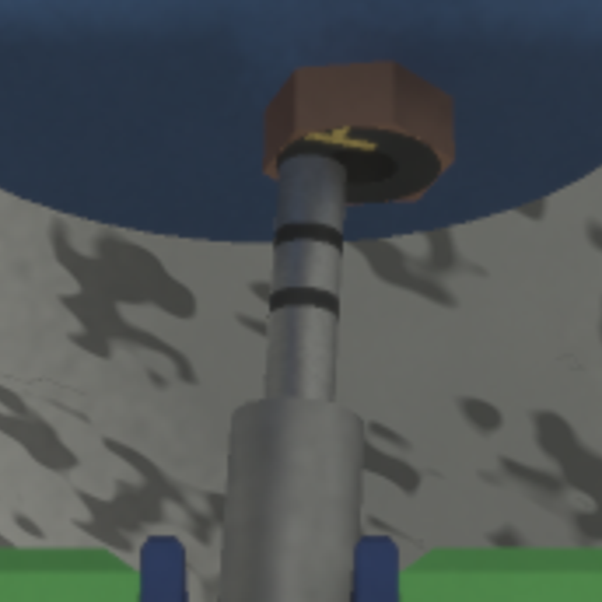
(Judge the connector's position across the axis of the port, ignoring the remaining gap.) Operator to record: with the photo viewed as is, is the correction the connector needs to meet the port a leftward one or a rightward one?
Rightward
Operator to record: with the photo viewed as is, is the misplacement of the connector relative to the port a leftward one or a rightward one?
Leftward
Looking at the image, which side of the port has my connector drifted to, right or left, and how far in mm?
Left, 2.4 mm
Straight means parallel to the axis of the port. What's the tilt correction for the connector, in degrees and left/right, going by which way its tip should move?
2° left
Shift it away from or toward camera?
Away
